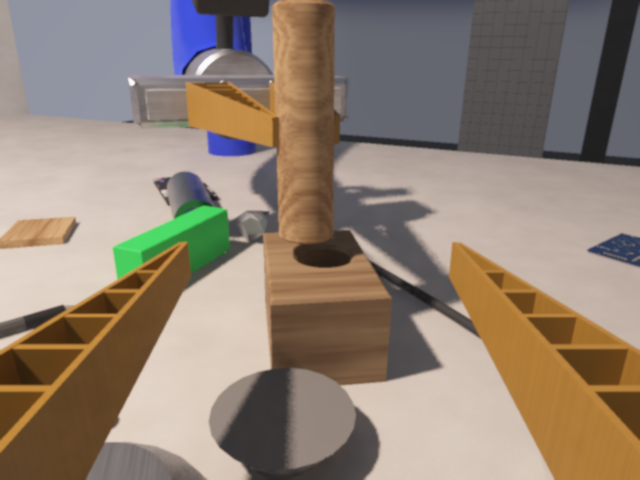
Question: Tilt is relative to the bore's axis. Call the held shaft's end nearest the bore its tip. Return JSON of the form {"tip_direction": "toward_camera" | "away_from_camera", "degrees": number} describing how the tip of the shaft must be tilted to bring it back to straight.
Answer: {"tip_direction": "away_from_camera", "degrees": 2}
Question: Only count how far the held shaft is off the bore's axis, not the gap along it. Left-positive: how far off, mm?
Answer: 9.1 mm
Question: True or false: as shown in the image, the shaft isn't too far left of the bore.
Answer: False
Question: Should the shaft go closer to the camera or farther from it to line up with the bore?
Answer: Closer
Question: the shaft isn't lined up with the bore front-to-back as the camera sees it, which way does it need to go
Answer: forward, toward the camera
